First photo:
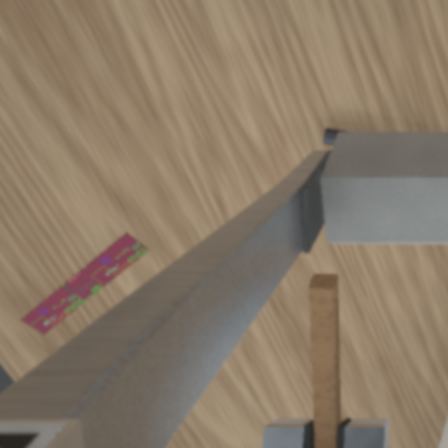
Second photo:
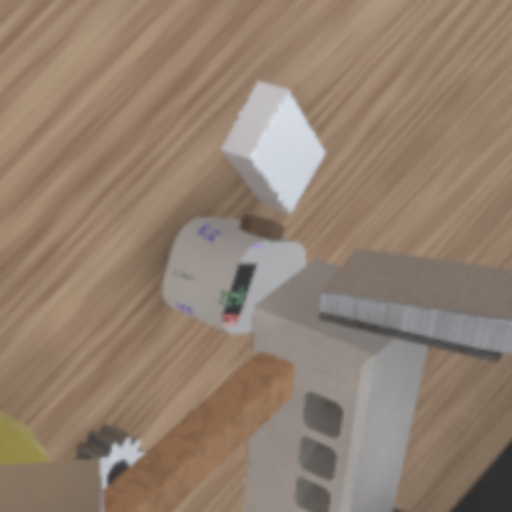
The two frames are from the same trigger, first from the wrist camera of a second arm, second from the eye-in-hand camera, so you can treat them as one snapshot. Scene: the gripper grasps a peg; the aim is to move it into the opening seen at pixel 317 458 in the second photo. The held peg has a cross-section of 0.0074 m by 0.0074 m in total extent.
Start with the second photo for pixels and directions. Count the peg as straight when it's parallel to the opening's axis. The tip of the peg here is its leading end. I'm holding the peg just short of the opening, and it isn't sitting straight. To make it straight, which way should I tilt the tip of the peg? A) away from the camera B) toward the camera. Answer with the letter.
B
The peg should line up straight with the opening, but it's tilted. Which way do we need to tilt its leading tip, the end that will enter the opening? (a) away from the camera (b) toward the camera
b
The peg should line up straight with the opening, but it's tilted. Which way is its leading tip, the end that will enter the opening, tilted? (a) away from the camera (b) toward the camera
a
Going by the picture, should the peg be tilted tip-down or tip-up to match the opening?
tip-down
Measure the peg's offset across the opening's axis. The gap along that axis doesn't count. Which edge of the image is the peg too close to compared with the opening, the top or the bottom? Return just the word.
top
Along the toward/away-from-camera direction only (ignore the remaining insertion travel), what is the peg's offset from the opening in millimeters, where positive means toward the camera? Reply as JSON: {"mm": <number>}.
{"mm": 25.4}
